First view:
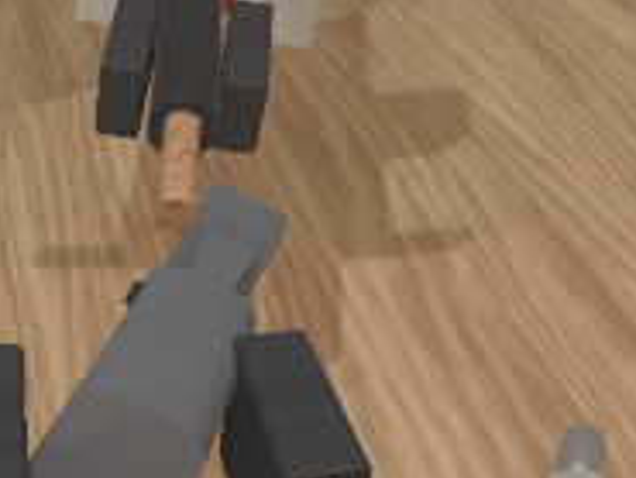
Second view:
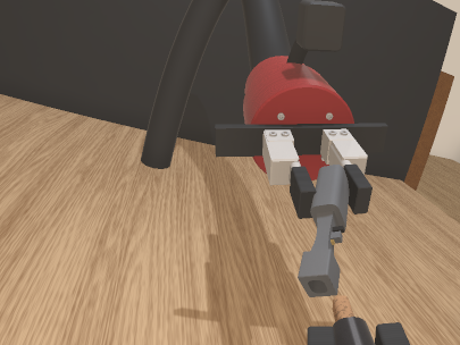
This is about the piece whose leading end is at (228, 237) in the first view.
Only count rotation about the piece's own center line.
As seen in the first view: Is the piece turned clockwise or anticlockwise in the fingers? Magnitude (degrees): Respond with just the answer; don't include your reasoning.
25.5° clockwise
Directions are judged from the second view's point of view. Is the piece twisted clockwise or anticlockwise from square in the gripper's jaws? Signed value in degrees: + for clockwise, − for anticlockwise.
-25.5
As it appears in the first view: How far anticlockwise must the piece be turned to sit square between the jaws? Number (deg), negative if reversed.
25.5
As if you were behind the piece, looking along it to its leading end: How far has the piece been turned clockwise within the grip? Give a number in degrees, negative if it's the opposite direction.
25.5
